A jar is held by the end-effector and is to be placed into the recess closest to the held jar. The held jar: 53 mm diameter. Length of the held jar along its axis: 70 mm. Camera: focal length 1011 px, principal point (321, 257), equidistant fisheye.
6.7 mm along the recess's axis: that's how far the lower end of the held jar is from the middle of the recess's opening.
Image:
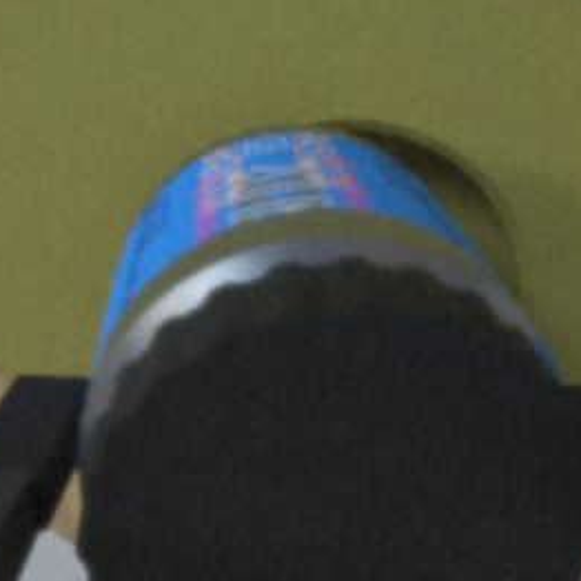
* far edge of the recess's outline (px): (344, 457)
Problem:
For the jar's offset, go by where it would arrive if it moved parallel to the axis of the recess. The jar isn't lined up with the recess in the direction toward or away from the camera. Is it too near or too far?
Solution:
Too near
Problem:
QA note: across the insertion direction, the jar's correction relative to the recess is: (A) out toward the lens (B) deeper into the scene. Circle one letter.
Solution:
B
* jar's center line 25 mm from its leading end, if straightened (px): (282, 349)
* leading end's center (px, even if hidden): (289, 289)
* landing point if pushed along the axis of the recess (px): (290, 276)
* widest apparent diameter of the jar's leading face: 312 px
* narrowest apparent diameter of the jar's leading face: 290 px
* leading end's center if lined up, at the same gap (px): (351, 318)
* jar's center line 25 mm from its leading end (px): (304, 356)
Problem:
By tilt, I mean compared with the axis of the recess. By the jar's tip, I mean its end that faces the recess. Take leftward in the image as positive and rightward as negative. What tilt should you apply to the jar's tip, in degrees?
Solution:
-7°
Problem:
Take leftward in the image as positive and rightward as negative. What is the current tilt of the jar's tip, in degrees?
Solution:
7°
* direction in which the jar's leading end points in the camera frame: [-0.11, -0.32, 0.94]
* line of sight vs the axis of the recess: 19 deg
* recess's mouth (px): (350, 303)
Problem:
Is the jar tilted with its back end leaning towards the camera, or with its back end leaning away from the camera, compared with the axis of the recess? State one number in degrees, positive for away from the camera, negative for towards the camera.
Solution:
2
